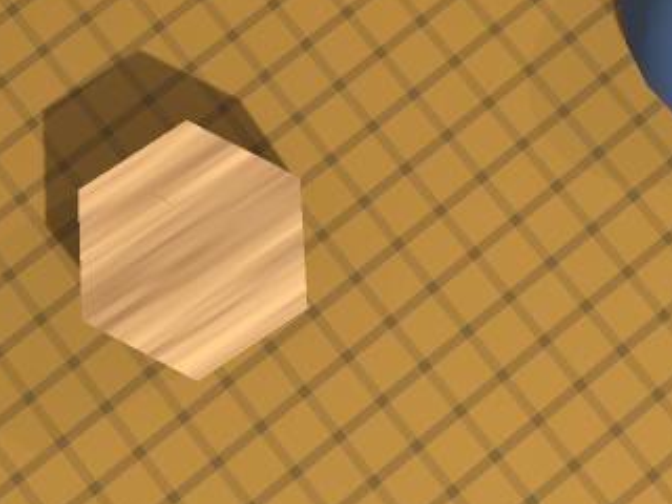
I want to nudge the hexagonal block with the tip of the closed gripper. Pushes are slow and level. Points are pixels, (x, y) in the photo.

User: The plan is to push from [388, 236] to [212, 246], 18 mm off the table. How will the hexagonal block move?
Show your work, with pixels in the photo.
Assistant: In the photo, it goes mostly left.
The center of mass is at [198, 246].
The push's line passes through the center of mass.
Pushing left, through the center of mass, slides it with almost no turn.
Answer: It slides along with almost no turn.
